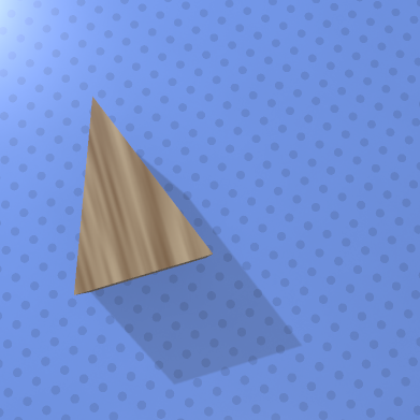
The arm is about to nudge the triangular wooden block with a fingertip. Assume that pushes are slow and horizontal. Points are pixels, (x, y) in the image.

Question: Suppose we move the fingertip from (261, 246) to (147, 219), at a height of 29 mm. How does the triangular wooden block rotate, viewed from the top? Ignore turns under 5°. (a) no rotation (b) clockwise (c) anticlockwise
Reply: b
